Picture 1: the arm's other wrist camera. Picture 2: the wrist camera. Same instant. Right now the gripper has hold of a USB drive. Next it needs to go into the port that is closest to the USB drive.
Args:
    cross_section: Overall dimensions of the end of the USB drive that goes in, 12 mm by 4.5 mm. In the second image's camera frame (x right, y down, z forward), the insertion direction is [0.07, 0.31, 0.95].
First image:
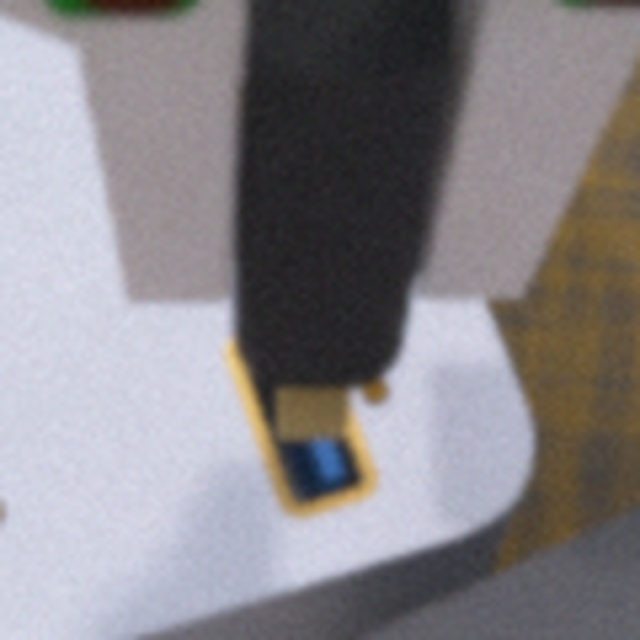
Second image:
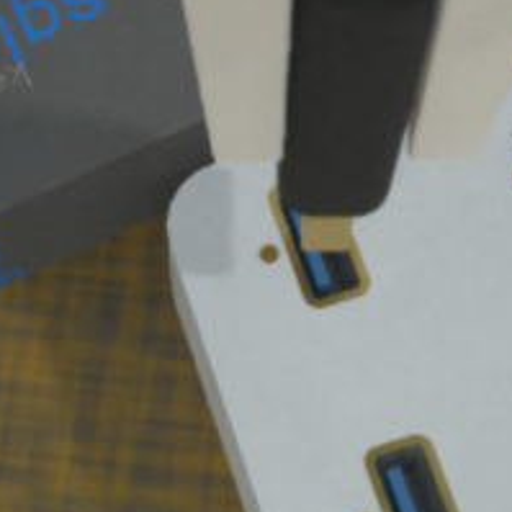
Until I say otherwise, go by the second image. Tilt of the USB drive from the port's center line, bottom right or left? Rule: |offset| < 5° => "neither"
neither

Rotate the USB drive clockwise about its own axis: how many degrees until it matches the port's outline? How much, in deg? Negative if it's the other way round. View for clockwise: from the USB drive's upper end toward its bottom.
-18

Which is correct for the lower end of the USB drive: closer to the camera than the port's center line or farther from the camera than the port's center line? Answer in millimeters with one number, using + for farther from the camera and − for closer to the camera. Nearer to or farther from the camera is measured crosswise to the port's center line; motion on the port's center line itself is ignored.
0.2
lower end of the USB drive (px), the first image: (310, 355)
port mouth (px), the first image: (300, 415)
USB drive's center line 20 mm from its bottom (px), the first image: (322, 220)
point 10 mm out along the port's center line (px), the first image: (307, 359)
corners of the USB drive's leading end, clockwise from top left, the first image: (274, 273), (342, 272), (347, 440), (277, 441)
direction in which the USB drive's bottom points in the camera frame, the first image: [0.10, 0.31, 0.95]
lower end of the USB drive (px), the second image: (323, 195)
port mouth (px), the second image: (318, 239)
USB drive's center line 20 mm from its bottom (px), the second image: (338, 105)
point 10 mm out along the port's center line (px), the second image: (323, 202)
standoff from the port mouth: 11.2 mm
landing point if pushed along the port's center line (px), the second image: (317, 237)
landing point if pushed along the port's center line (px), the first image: (302, 419)
